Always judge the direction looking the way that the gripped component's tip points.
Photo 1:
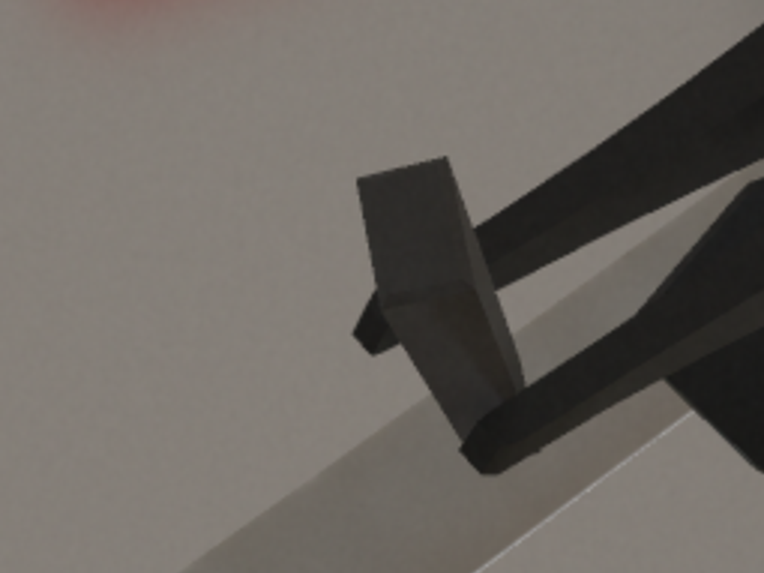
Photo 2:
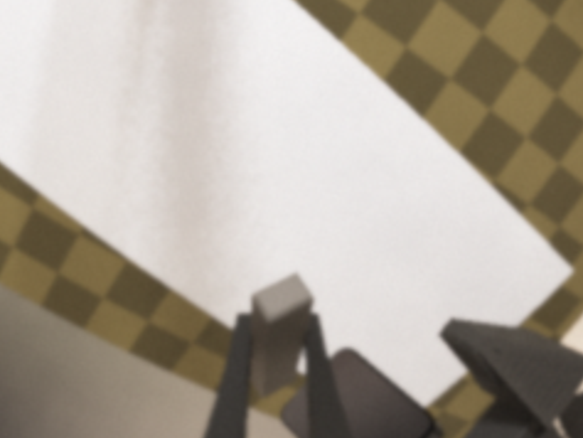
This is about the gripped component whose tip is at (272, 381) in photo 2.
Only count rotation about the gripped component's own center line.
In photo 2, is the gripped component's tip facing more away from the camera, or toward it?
away
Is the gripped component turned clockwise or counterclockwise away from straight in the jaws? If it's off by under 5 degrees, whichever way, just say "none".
counterclockwise
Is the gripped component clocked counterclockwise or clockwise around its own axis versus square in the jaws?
counterclockwise
